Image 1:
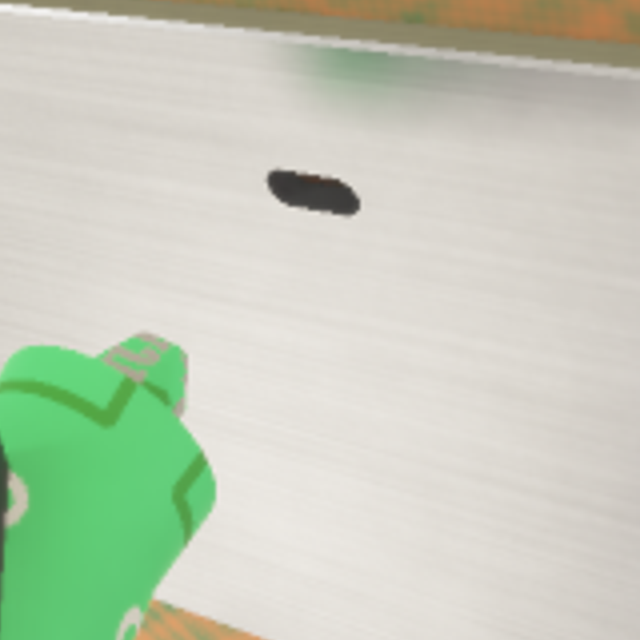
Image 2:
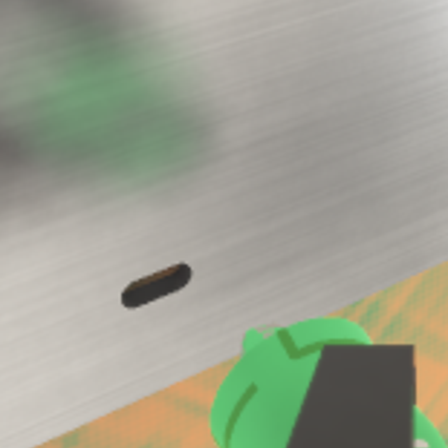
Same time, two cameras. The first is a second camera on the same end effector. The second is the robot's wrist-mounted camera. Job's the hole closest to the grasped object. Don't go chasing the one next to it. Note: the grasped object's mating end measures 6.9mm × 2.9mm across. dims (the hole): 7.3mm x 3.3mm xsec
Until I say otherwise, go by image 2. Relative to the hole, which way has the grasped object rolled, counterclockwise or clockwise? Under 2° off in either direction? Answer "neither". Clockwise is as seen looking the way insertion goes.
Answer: Clockwise
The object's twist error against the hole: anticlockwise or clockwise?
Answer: The twist error is clockwise.
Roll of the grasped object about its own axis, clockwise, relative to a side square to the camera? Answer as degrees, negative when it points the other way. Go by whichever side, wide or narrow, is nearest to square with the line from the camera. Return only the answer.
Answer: 34
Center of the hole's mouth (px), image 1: [312, 192]
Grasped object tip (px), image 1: [163, 346]
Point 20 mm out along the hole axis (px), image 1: [176, 416]
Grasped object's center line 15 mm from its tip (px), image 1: [39, 537]
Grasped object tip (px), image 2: [260, 333]
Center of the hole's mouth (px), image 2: [157, 285]
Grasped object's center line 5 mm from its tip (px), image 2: [283, 369]
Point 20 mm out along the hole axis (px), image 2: [233, 428]
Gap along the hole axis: 13.6 mm
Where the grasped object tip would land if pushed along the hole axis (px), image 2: [207, 247]
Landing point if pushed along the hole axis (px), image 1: [253, 206]
